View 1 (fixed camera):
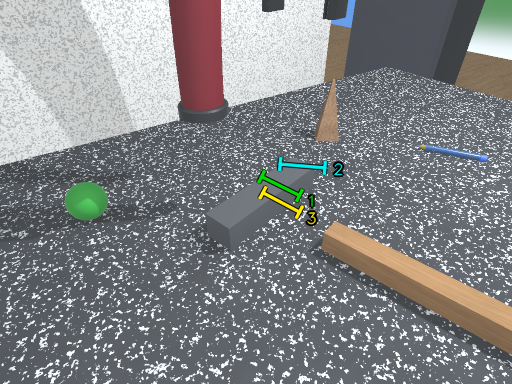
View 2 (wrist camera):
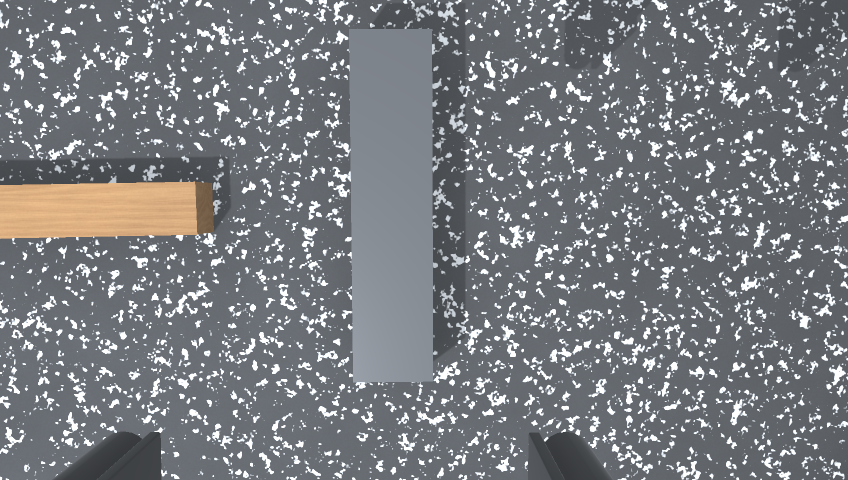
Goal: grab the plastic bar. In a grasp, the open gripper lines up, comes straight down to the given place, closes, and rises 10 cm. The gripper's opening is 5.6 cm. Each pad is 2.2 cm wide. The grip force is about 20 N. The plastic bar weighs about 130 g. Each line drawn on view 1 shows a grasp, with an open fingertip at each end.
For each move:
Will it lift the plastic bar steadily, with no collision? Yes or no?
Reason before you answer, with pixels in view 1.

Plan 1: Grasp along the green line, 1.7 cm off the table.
Open fingertips: (261, 176) and (299, 195)
Way in: clear.
The fingers overlap it by 1.3 cm from their tips.
Width at the pads: 3.2 cm
Once gripped, the pads press on it head-on.
Weight: about 130 g
Center of mass: (265, 198), 2.7 cm horizontally from the middle of where it's gripped
The pads can hold that.
Answer: Yes
